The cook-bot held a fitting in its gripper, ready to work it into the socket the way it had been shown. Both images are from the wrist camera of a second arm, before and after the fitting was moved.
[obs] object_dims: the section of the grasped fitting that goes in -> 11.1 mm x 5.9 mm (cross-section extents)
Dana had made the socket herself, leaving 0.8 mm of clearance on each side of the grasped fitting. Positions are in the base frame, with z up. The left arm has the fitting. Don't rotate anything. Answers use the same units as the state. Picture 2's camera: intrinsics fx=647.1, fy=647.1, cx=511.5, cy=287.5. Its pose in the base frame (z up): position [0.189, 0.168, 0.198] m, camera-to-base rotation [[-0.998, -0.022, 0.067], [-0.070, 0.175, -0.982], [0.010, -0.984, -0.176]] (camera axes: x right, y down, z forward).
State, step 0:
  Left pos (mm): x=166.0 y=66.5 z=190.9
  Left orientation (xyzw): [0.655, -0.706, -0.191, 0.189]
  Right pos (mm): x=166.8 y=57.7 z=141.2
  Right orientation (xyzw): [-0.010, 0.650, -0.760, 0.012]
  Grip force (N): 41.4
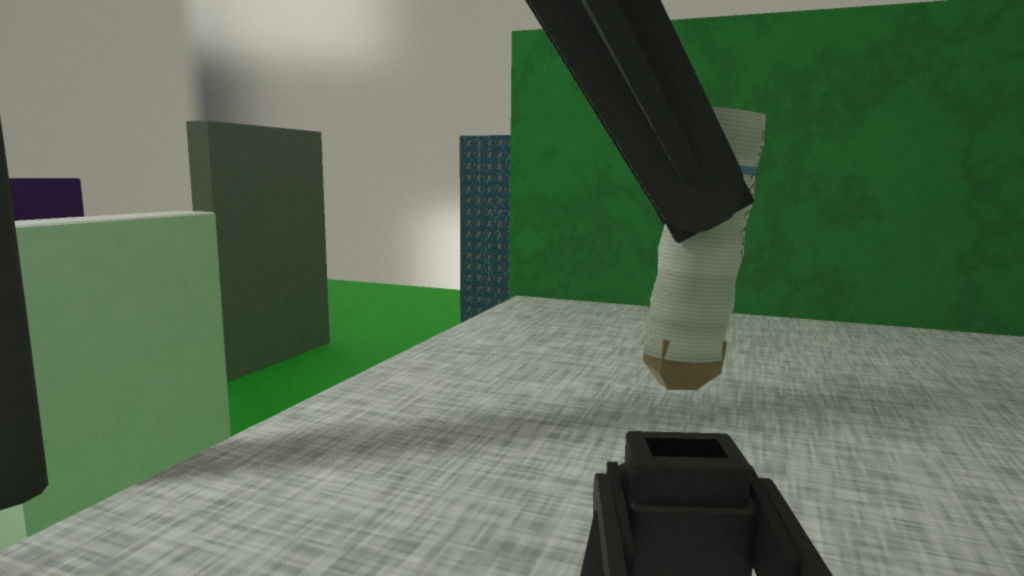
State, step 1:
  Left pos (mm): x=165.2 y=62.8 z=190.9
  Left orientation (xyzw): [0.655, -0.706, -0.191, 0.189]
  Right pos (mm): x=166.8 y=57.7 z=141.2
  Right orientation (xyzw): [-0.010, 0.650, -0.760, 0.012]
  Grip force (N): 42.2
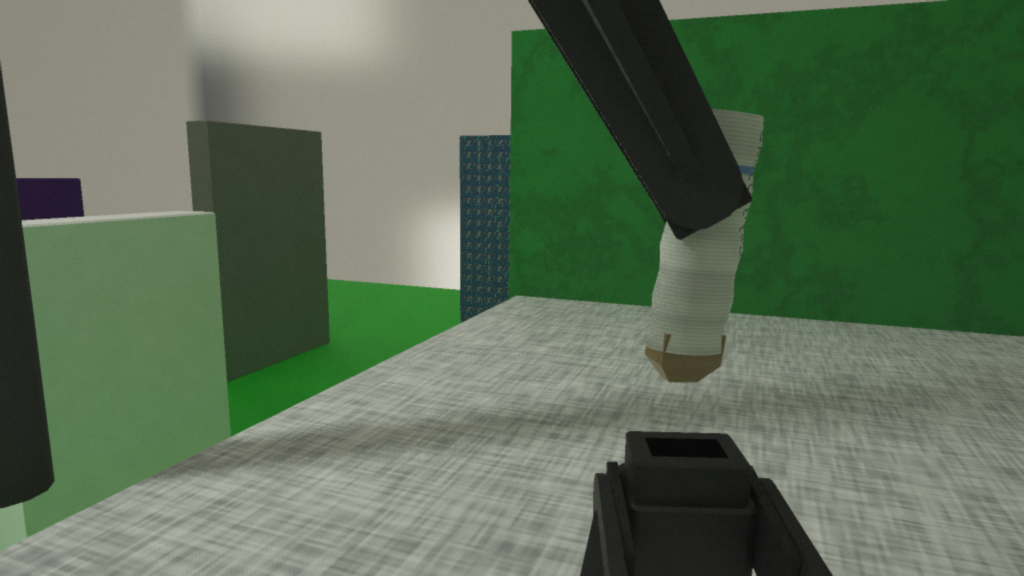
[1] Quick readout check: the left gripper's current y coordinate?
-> 62.8
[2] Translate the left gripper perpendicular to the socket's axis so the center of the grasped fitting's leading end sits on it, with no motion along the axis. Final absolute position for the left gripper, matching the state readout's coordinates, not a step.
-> x=163.6 y=63.8 z=190.9
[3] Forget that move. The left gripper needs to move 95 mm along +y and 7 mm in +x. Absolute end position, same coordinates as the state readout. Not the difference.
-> x=172.2 y=157.8 z=190.9
